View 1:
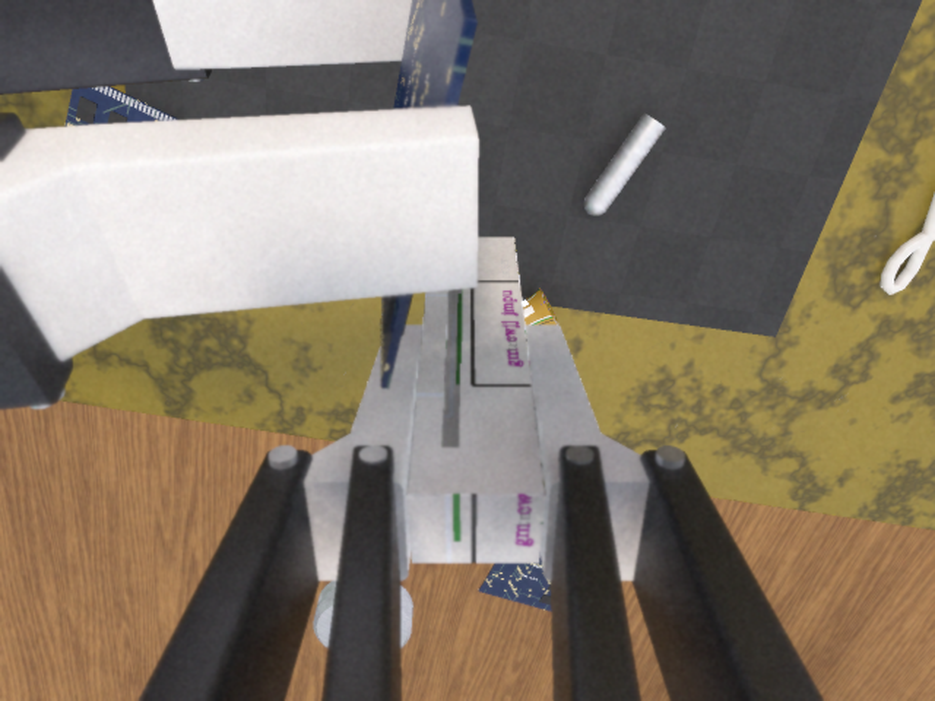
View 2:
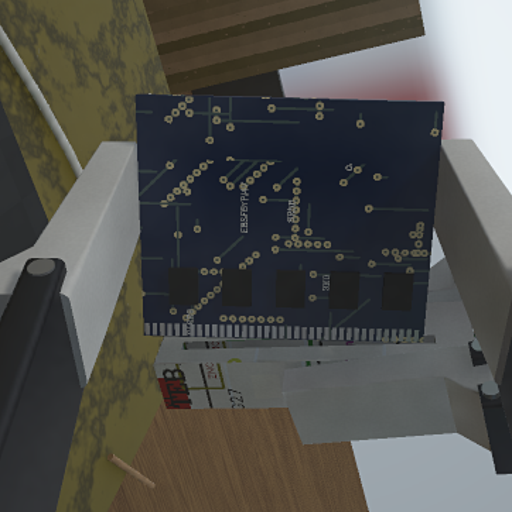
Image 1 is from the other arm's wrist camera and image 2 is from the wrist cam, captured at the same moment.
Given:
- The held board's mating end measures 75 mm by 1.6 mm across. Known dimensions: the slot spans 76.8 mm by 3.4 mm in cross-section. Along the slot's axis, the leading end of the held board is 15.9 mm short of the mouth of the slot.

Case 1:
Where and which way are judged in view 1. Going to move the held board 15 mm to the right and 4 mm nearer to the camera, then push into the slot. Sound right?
Not yet. Tilt the held board's back end 13 degrees to the left and 8 degrees further from the camera, pivoting on its leading end. Roll it 6 degrees clockwise, as seen from its back end. Then make that move, and slide it straight in.
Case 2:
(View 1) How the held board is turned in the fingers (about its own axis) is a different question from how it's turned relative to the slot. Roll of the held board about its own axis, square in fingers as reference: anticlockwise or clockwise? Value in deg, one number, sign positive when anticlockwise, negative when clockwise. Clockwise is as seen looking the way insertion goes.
-1
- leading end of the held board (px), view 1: [385, 262]
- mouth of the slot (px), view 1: [453, 328]
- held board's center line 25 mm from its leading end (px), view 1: [404, 162]
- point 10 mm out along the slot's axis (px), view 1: [453, 292]
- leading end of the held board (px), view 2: [283, 338]
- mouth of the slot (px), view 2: [305, 342]
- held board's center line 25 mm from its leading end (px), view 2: [285, 251]
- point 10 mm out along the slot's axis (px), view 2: [301, 317]
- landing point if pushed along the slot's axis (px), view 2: [290, 380]
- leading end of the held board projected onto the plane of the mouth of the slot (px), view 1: [390, 320]
